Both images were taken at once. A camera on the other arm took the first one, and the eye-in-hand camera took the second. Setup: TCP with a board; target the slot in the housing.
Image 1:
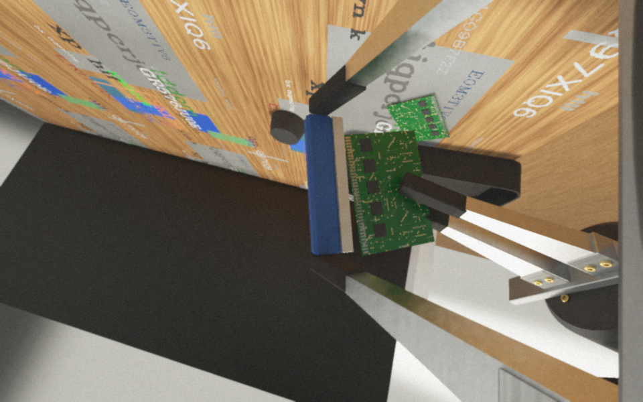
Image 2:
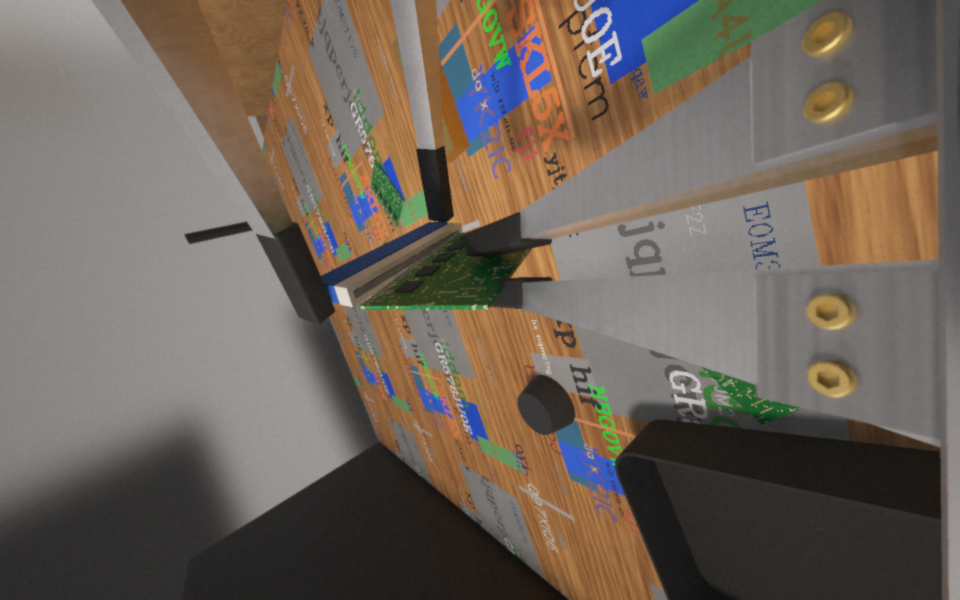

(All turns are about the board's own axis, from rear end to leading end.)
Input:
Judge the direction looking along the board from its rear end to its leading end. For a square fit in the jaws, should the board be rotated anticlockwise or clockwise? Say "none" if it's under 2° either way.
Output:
clockwise
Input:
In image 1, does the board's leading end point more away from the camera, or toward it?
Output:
toward
